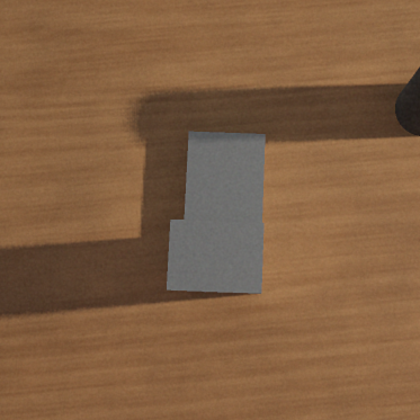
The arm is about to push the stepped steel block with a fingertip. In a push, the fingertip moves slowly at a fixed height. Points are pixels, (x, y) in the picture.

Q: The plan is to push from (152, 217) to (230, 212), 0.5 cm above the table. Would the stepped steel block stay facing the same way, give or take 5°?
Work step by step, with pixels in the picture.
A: In the picture, it goes mostly right.
The center of mass is at (220, 240). Projected to the push's height, it's at (222, 244).
The push's line passes above the center of mass.
Pushing right, above the center of mass, turns it clockwise.
Answer: No
